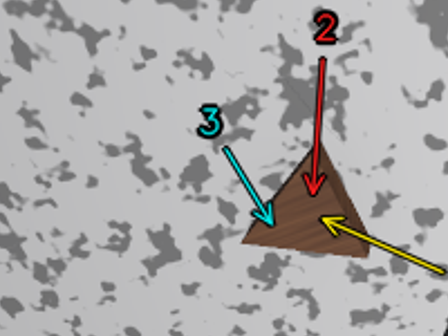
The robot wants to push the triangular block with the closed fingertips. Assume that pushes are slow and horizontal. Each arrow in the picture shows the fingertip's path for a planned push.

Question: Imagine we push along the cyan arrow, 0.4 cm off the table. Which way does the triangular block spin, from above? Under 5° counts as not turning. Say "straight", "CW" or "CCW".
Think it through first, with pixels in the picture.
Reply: The push goes from (225, 148) to (271, 223).
In the picture, it goes mostly down.
The center of mass is at (310, 211). Projected to the push's height, it's at (312, 207).
The push's line passes left of the center of mass.
Pushing down, left of the center of mass, turns it counterclockwise.
Answer: CCW
